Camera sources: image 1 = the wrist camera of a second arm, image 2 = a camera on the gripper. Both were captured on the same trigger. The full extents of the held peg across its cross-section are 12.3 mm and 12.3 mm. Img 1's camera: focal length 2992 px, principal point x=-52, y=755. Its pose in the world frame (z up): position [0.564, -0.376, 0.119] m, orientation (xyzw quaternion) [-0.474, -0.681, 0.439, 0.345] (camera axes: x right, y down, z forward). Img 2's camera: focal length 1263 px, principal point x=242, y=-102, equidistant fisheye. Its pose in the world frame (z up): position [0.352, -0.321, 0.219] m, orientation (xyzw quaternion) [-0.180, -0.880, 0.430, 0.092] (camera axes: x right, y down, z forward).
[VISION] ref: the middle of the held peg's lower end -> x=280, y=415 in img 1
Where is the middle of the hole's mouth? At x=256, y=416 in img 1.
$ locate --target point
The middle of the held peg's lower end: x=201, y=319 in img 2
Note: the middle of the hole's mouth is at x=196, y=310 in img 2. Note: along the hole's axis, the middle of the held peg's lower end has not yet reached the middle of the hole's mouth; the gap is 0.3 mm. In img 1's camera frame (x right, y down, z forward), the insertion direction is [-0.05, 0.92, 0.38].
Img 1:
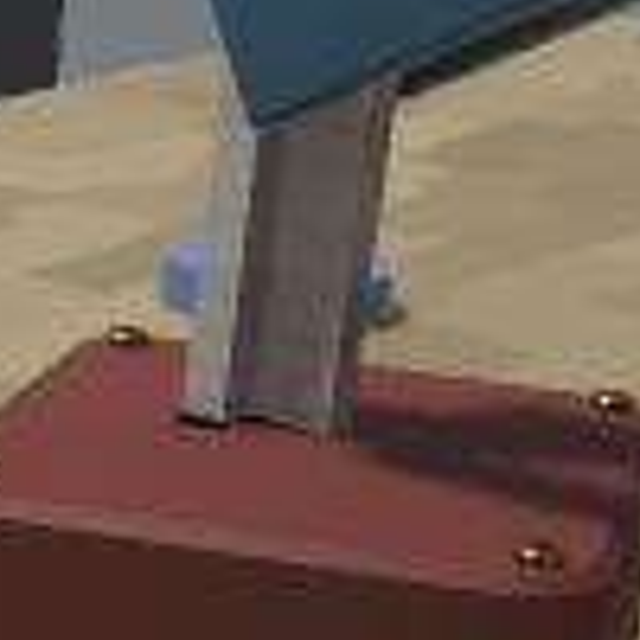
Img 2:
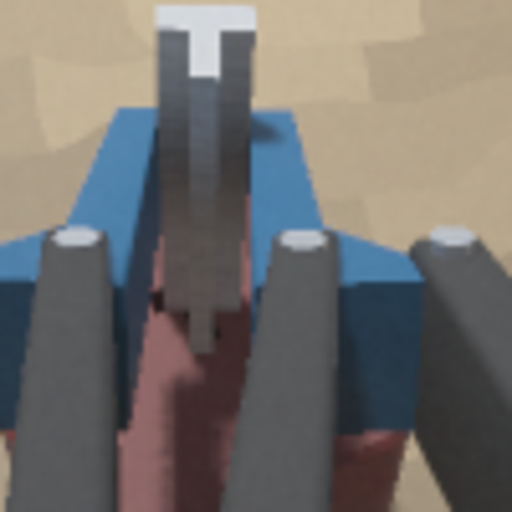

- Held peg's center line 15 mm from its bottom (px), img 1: x=302, y=245
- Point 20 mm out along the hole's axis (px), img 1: x=278, y=188
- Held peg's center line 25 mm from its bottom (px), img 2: x=202, y=227
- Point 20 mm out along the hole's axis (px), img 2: x=193, y=236
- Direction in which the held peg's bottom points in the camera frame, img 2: [-0.03, 0.78, 0.63]
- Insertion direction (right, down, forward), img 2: [-0.01, 0.79, 0.61]
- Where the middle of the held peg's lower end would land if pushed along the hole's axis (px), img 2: x=201, y=320
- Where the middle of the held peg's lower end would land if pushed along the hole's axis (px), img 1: x=280, y=419
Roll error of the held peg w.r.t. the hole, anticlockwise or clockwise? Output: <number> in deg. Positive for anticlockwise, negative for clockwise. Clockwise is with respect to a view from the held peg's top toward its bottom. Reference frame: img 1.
-23
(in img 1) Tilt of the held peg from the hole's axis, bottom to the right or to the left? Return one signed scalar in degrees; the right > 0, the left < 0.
-2
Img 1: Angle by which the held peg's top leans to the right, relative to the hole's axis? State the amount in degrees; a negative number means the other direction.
2
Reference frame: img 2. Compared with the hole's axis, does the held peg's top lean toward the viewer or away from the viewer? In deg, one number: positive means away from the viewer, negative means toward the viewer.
-1
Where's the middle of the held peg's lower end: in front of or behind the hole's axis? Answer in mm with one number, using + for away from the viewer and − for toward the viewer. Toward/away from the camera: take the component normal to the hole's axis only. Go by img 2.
-1.9
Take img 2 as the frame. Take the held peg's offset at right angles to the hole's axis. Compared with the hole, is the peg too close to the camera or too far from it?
Too close
